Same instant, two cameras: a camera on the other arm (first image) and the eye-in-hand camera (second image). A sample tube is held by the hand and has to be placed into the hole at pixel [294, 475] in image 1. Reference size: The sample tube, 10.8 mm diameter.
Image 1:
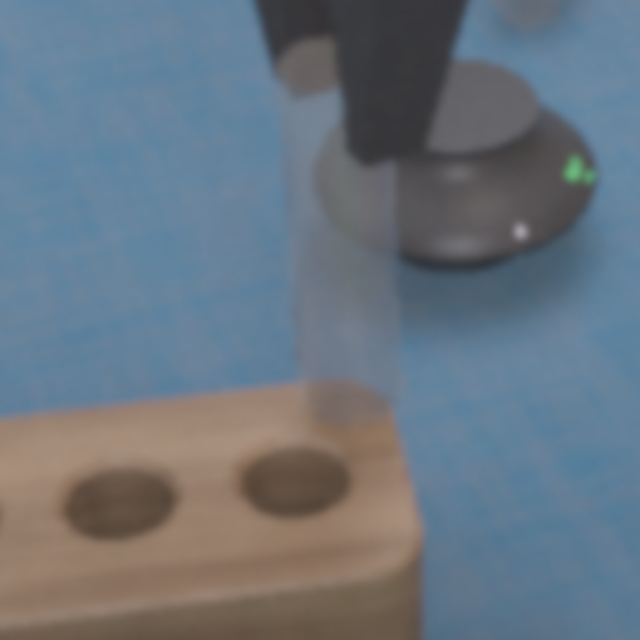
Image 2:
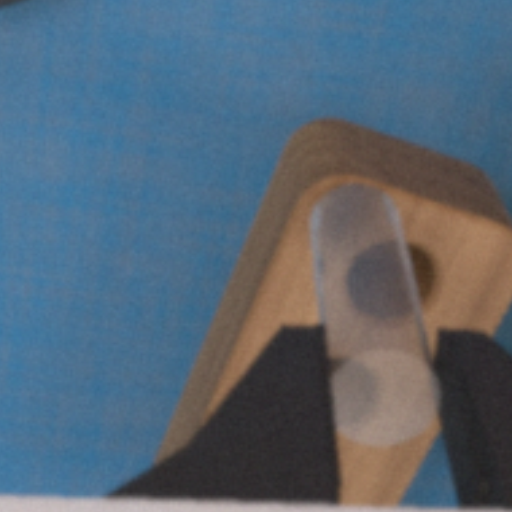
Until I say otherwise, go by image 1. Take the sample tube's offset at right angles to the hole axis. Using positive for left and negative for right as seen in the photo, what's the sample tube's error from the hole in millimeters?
-6.3 mm
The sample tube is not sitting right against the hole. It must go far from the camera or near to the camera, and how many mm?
Near to the camera, by 9.3 mm.
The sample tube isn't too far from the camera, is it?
Yes, it is.
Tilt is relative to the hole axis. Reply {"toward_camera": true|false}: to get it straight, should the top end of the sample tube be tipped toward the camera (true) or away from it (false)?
{"toward_camera": true}
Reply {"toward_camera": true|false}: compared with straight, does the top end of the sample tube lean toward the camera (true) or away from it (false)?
{"toward_camera": false}
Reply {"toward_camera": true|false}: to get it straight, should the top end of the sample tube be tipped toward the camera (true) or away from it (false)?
{"toward_camera": true}
